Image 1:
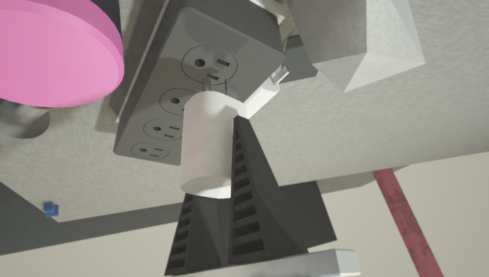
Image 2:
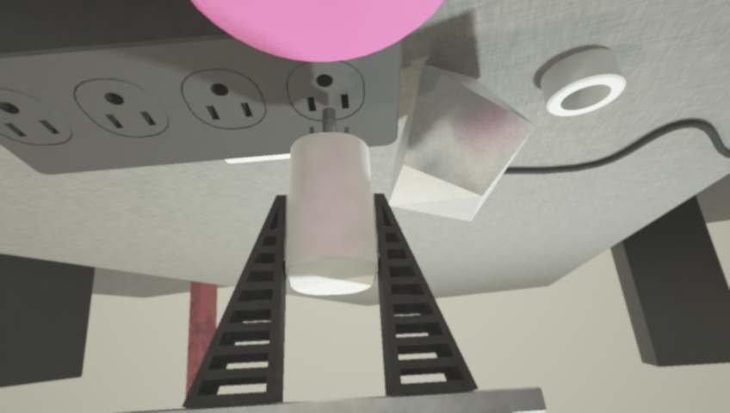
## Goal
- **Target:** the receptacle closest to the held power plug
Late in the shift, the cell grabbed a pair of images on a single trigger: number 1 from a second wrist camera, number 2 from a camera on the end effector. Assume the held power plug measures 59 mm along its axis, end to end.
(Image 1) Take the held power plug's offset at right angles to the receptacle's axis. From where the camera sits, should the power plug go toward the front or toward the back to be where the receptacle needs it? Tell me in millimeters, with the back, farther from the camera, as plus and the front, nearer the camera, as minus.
-1.6 mm

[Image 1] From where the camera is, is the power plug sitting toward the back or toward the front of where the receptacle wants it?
back

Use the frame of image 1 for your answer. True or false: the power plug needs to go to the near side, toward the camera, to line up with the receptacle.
True

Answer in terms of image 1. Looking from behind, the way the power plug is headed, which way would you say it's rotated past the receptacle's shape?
Clockwise.

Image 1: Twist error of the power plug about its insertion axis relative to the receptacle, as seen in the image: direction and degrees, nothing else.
clockwise 5.8°

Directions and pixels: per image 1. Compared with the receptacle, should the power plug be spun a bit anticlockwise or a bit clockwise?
anticlockwise

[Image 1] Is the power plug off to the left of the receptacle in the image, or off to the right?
It's off to the right.
